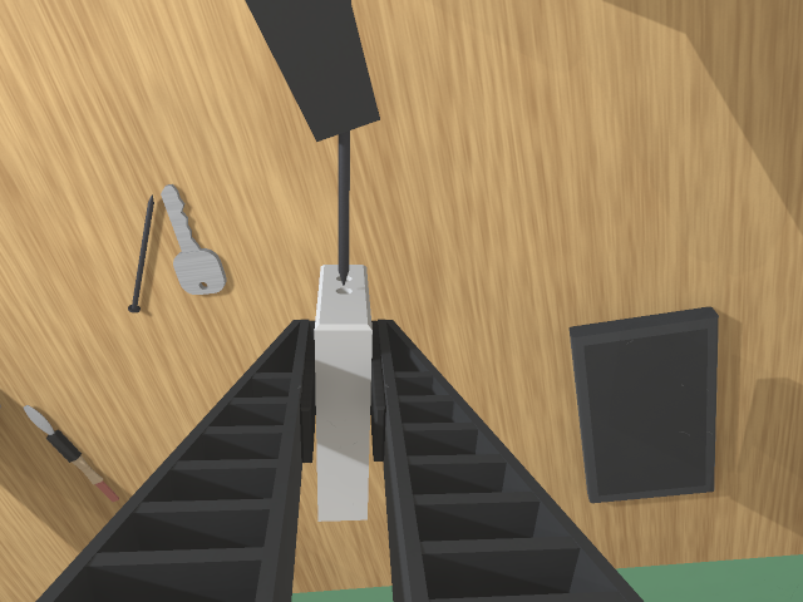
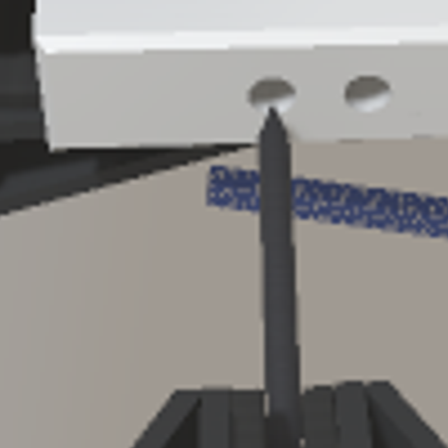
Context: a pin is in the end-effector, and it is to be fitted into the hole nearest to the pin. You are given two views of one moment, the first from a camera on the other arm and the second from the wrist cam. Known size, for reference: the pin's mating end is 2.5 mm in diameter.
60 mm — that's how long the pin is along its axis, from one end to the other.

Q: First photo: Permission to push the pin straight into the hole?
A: Yes. It's lined up and straight, so slide it straight in.
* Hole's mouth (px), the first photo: (344, 291)
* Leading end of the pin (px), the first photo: (343, 285)
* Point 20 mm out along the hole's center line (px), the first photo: (344, 206)
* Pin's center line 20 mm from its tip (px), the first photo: (343, 200)
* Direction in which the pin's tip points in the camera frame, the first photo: [-0.04, 0.91, 0.41]
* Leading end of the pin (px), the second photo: (272, 107)
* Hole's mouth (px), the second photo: (272, 96)
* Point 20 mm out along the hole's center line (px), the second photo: (279, 280)
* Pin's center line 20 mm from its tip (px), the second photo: (279, 293)
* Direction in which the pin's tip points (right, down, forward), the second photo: [-0.09, -0.73, 0.67]
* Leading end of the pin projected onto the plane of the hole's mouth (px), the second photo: (272, 95)
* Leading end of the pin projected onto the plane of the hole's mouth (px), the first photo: (343, 291)
